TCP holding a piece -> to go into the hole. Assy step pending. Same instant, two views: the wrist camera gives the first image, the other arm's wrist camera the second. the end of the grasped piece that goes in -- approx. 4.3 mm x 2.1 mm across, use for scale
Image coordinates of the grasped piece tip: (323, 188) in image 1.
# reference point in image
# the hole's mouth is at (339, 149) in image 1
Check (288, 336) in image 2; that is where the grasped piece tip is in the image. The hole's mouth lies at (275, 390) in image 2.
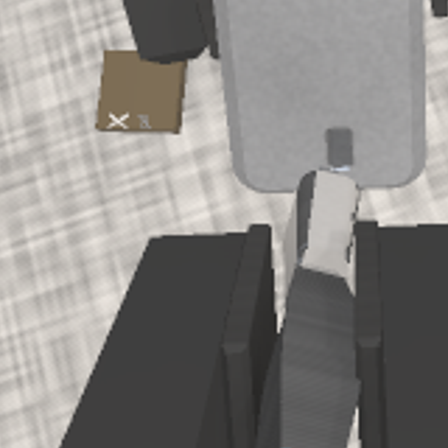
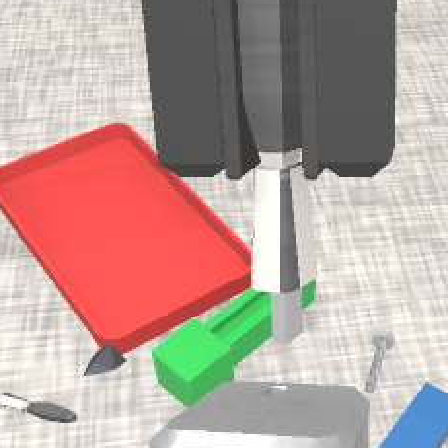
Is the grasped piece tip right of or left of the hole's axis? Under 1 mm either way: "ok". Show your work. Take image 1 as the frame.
Tip at (323, 188), hole at (339, 149)
Gap along the axis ≈ 6.4 mm
Pushed straight in, it lands at (325, 150)
Its miss has a component of 14.5 px left
Scale that way ≈ 10.09 px/mm
Offset = 14.5 / 10.09 = 1.4 mm
Answer: Left
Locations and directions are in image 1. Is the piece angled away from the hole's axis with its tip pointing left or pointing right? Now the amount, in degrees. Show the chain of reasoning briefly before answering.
Tip at (323, 188)
30 mm back along its center line: (311, 355)
If it were straight, that would be at (314, 442)
The difference has a component of 5.0 px left
At about 14.55 px/mm, that's 5.0 / 14.55 = 0.3 mm
Its tail end leans asin(0.3 / 30) = 1° that way, so its tip points right
Answer: Right, 1°
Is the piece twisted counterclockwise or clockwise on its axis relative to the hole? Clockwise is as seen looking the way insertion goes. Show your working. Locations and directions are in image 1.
Across its tip, its midline runs from (313, 185) to (334, 191)
Matched to the hole, that would run from (312, 188) to (334, 187)
So it's rolled about 18° clockwise
Answer: Clockwise
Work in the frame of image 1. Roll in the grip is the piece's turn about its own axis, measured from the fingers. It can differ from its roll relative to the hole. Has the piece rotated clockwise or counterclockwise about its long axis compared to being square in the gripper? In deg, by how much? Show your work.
Across its tip, its midline runs from (313, 185) to (334, 191)
Square in the fingers, that would run from (312, 188) to (334, 187)
So it's rolled about 18° clockwise
Answer: Clockwise, 18°
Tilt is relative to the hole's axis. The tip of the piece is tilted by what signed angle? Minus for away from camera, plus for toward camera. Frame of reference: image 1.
-14°
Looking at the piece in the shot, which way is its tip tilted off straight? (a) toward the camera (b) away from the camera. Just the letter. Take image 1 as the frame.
b
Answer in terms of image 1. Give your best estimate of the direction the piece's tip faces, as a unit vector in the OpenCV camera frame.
[-0.02, -0.24, 0.97]
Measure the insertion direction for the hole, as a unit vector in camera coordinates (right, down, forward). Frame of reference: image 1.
[-0.02, -0.46, 0.89]
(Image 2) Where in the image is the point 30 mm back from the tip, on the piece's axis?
(276, 67)
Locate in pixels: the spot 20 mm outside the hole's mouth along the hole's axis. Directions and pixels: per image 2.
(276, 219)
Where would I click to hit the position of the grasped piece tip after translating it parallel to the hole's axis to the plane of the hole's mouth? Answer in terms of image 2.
(287, 390)
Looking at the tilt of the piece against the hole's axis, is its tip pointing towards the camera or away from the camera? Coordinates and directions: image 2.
Away
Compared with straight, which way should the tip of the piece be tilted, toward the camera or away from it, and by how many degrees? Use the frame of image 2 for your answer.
Toward the camera, 14°
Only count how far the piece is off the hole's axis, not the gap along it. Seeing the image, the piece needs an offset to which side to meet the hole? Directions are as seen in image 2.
The left
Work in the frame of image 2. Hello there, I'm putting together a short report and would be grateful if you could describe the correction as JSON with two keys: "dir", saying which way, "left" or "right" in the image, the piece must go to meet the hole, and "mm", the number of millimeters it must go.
{"dir": "left", "mm": 1.4}
